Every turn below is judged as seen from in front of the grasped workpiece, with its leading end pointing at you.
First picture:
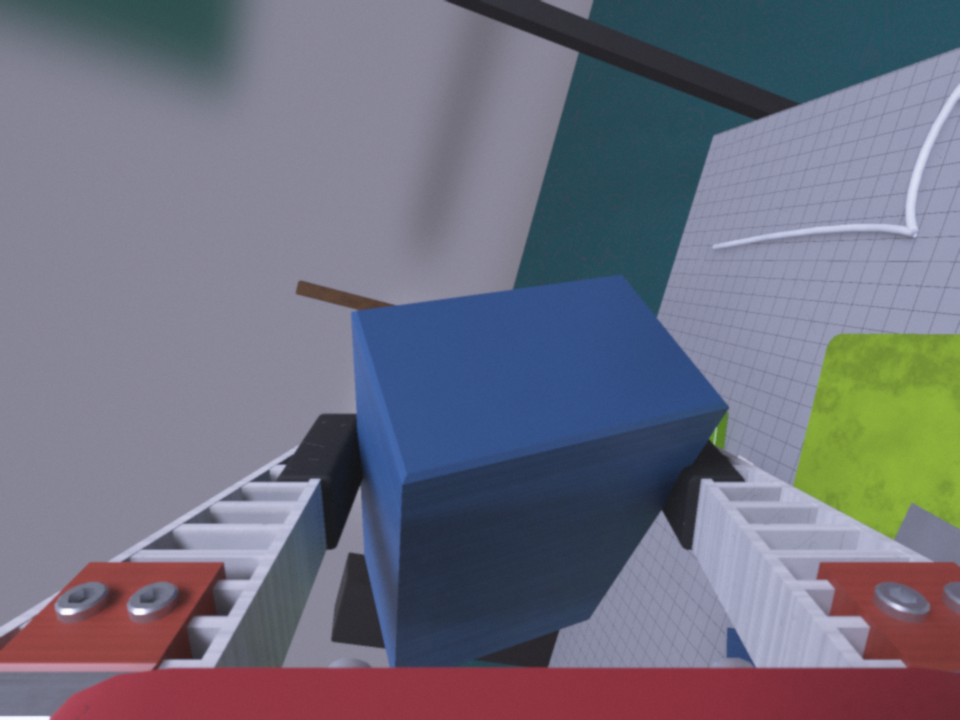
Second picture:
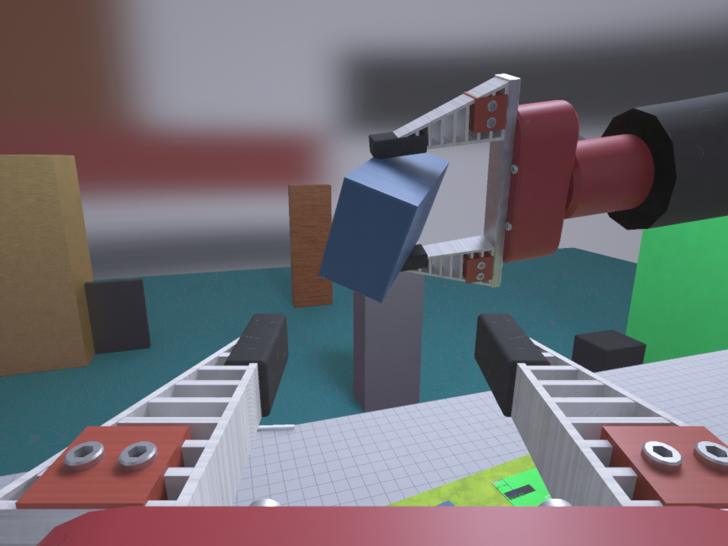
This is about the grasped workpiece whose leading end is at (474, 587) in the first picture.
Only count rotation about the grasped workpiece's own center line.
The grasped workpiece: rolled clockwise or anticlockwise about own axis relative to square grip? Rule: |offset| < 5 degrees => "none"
clockwise
